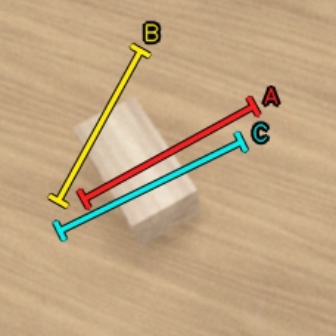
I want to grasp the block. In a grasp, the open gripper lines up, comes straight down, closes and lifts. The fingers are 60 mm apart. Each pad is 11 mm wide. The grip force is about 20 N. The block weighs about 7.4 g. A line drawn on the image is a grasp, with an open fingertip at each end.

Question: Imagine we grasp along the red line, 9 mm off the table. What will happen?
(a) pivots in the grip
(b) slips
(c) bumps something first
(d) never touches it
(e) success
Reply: e
